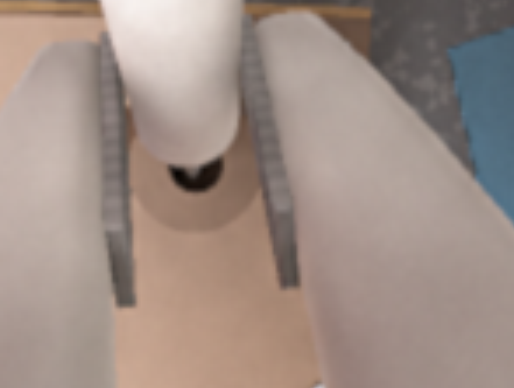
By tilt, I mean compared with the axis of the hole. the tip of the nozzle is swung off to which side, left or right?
right
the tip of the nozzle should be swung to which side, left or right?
left
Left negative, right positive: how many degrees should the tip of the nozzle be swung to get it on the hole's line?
-6°
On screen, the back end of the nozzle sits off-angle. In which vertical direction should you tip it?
Down
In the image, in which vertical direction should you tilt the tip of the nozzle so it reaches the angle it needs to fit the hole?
Up
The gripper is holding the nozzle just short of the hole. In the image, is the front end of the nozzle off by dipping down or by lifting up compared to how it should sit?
down
